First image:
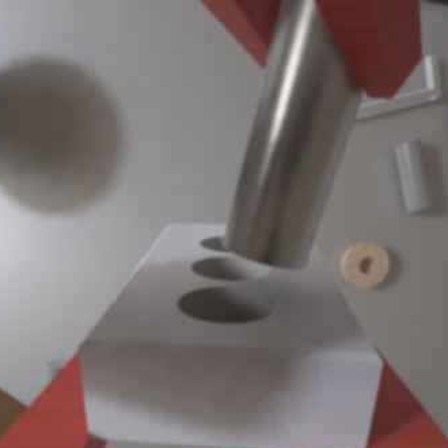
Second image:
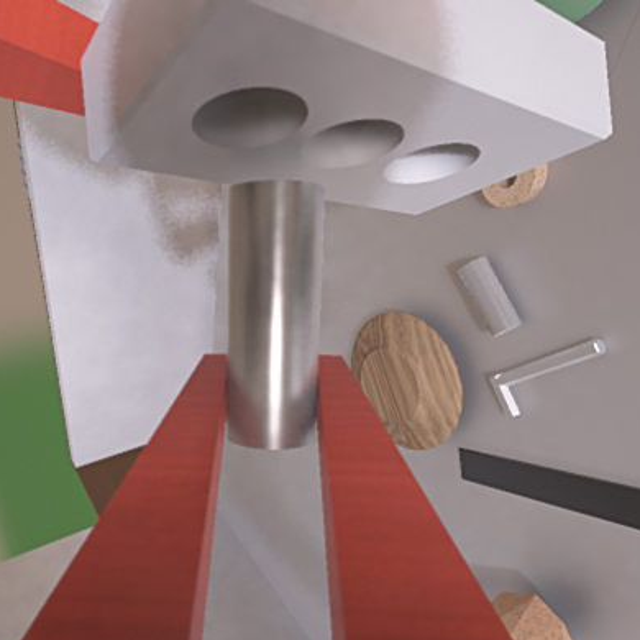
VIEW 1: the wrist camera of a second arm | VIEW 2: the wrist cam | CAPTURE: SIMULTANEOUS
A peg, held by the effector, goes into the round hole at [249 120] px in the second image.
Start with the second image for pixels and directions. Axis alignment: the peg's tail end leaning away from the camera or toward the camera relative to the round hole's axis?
Away
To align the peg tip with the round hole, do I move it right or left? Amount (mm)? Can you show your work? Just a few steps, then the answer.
Leading end at (275, 189), round hole at (249, 120)
Gap along the axis ≈ 6.1 mm
Pushed straight in, it lands at (272, 150)
Its miss has a component of 19.9 px right
Scale that way ≈ 6.93 px/mm
Offset = 19.9 / 6.93 = 2.9 mm
=> 2.9 mm left
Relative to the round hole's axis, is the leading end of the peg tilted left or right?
Right
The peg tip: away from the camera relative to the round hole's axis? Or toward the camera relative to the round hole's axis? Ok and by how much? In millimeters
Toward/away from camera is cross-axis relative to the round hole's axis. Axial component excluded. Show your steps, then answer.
The second image: leading end at (275, 189), round hole at (249, 120)
The first image: leading end at (264, 253), round hole at (226, 303)
Let g be the gap along the axis, d the offset away from the second image's camera, and s the offset to the right in the second image
s ≈ 2.9 mm
In the second image it looks 9.9 mm out along the axis: 0.89 g + 0.45 d - 0.01 s = 9.9
In the first image it looks 6.2 mm across the axis (right is positive): 0.8 d - 0.59 s = 6.2
Solving: g = 6.2 mm, d = 9.9 mm
=> 9.9 mm away
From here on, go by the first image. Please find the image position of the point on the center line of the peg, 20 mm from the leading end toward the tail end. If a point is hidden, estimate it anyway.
(300, 129)
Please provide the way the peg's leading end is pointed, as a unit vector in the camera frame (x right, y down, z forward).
[-0.22, 0.89, 0.41]
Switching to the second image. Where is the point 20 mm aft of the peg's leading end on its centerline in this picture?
(273, 320)
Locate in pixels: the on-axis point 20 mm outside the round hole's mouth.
(262, 266)
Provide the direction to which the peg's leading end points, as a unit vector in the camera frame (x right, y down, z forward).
[0.00, -0.98, -0.19]
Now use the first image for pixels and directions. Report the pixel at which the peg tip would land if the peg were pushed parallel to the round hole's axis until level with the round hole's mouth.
(262, 287)
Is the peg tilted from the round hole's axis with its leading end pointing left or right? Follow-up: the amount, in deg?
12 degrees left
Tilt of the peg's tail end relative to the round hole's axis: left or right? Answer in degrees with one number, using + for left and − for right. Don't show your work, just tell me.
-12
